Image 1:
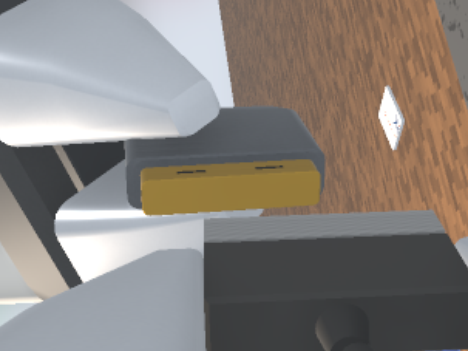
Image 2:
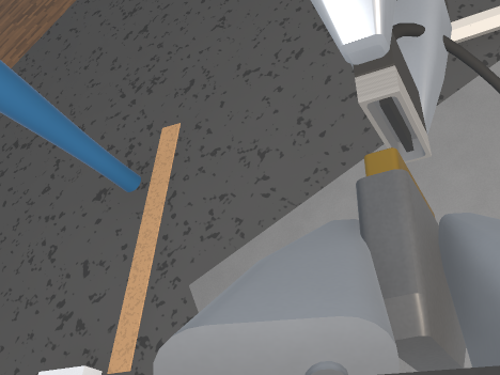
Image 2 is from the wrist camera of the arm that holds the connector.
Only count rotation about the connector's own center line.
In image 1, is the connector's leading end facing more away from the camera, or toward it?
toward
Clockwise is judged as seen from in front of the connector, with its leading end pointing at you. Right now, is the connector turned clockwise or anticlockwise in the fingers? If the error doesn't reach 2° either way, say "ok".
clockwise
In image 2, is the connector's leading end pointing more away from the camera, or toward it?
away
